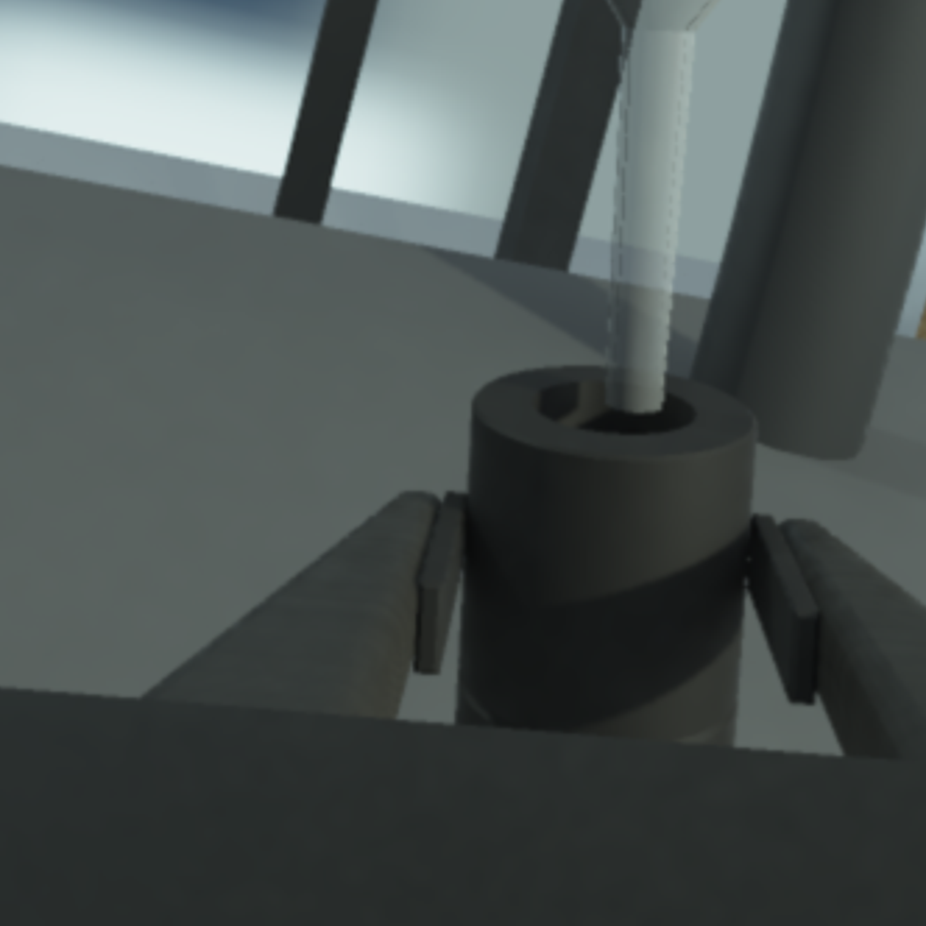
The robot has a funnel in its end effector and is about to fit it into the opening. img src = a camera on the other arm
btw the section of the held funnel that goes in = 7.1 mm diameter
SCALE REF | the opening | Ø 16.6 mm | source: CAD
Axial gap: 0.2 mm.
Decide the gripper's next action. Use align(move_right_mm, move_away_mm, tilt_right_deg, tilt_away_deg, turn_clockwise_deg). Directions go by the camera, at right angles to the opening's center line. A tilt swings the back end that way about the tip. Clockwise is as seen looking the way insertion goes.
align(-1.9, -1.2, 0, 0, 0)

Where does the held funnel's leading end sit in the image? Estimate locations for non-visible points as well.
(633, 402)

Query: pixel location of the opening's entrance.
(613, 406)

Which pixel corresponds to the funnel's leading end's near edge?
(632, 411)

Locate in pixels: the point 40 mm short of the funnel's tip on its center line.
(660, 8)

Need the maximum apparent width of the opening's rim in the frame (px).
165 px

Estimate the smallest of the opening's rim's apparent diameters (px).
52 px

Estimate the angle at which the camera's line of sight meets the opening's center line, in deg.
72 degrees

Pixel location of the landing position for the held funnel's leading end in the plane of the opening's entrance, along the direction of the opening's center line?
(632, 404)

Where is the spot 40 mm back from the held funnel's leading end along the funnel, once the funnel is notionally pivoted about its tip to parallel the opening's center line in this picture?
(657, 7)
